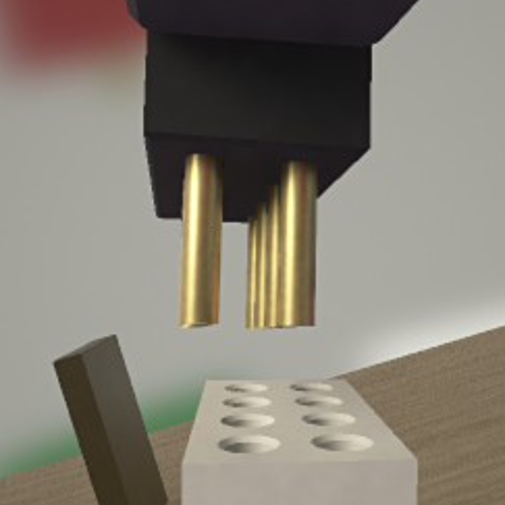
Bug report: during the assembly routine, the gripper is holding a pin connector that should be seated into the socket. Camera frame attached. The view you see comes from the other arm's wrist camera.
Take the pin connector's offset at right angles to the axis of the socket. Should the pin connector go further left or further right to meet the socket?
right
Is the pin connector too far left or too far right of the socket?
left
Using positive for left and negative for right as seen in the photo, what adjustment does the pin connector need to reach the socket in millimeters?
-3.3 mm
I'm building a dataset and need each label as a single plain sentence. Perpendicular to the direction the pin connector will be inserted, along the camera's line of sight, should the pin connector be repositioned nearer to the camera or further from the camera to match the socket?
It should be repositioned further from the camera.
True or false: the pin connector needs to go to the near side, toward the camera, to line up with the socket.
False
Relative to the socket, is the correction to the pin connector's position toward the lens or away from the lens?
Away from the lens
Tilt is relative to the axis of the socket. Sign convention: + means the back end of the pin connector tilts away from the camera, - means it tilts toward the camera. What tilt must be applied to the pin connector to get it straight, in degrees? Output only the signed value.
-7
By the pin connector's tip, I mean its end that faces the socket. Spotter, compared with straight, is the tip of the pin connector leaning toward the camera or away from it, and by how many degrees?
Toward the camera, 7°
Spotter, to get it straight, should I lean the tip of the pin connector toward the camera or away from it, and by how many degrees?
Away from the camera, 7°
